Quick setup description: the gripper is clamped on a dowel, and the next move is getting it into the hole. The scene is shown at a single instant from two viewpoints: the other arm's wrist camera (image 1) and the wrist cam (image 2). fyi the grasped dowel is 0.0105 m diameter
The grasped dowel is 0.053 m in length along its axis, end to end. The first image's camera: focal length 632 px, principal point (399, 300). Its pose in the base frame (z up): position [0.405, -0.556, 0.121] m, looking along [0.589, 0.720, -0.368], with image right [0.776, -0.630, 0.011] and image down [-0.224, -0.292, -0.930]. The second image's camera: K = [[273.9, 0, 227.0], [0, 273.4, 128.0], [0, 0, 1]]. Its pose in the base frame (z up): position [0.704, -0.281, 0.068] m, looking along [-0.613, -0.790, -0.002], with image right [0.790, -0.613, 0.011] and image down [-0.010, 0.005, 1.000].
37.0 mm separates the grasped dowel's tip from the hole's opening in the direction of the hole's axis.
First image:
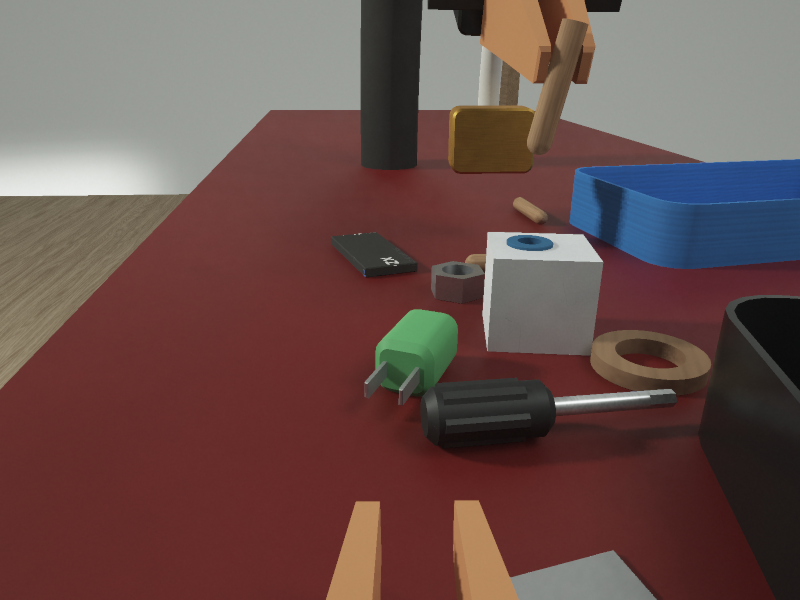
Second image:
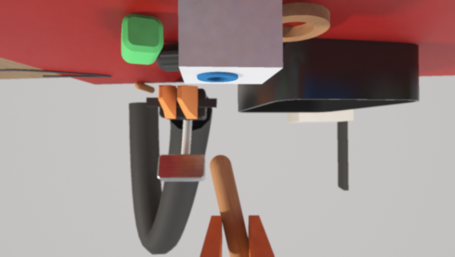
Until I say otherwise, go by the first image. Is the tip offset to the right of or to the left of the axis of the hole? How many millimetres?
0.7 mm left
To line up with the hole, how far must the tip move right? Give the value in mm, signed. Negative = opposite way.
0.7
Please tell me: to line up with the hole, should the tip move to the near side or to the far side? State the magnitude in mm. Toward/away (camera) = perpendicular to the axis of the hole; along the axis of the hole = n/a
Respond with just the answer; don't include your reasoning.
2.8 mm to the near side
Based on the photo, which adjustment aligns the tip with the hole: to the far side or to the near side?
near side
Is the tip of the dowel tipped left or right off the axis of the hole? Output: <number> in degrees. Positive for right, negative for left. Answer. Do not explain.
-12
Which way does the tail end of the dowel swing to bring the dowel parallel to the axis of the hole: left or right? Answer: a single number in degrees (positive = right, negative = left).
-12
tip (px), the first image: (535, 154)
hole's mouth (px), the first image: (529, 240)
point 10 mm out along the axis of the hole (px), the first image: (531, 218)
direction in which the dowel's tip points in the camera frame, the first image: [-0.22, 0.91, 0.35]
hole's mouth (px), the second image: (217, 79)
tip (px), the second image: (218, 155)
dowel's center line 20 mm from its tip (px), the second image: (227, 196)
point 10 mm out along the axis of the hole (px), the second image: (217, 99)
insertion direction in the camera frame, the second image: [-0.01, -1.00, 0.00]
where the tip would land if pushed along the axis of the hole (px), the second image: (217, 78)
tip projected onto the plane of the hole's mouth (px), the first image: (528, 239)
